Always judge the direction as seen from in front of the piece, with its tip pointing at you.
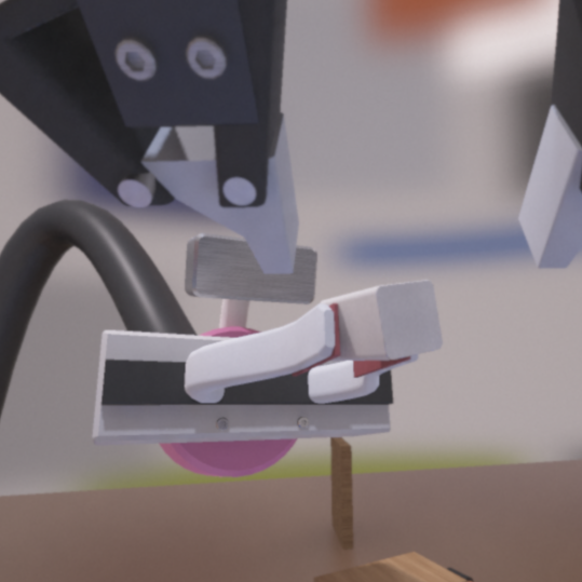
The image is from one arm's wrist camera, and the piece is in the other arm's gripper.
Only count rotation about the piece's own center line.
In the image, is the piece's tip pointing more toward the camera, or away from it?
Toward
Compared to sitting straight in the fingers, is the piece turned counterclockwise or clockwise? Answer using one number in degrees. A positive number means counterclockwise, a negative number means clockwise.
13
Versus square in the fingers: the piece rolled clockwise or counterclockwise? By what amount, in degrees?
13° counterclockwise
